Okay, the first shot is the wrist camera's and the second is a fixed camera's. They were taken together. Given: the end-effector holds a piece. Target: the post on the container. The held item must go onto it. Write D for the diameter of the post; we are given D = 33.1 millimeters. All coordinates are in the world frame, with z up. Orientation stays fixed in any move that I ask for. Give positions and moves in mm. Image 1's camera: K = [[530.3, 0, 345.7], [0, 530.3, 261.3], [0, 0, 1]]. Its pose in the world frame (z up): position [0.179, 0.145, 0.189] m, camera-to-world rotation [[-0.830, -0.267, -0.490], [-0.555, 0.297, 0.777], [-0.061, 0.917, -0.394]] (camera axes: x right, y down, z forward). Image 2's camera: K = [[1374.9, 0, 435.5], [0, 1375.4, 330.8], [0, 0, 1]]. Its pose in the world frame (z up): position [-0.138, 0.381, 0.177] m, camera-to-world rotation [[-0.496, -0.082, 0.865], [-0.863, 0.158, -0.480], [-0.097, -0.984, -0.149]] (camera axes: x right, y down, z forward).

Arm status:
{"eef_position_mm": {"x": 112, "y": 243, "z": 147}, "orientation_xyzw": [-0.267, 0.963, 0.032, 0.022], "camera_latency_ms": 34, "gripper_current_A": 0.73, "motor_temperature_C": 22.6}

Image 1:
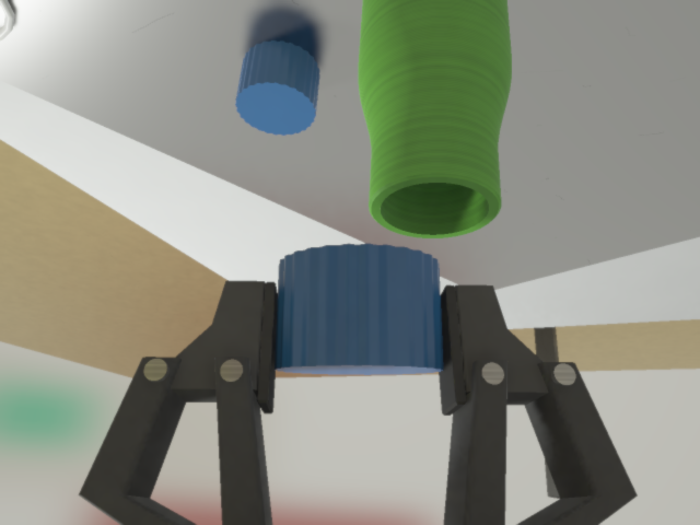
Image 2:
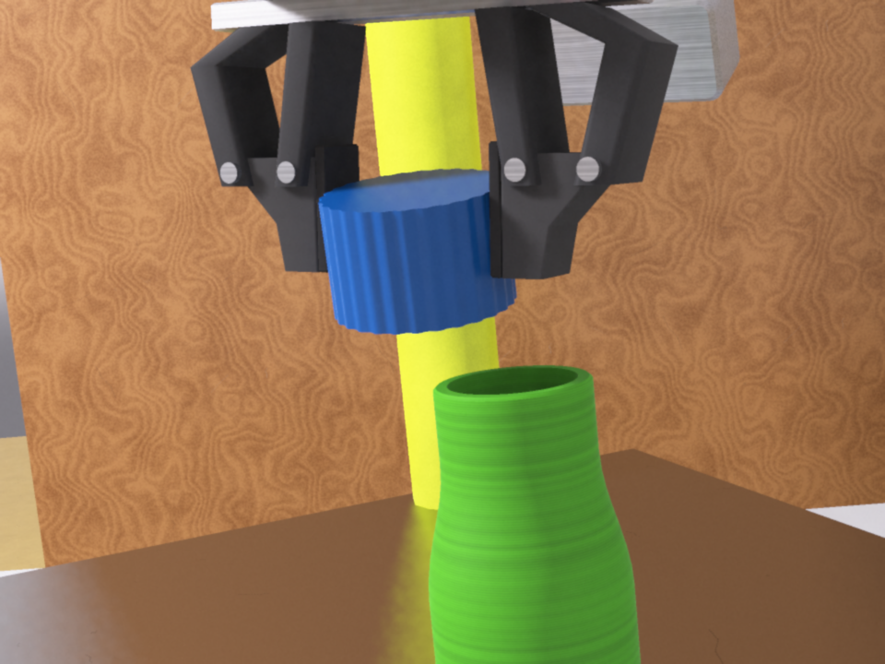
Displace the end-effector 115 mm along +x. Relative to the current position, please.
{"x": 115, "y": 0, "z": 0}
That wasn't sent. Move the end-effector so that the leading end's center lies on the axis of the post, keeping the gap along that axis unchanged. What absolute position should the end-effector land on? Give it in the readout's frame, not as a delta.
{"x": 97, "y": 233, "z": 147}
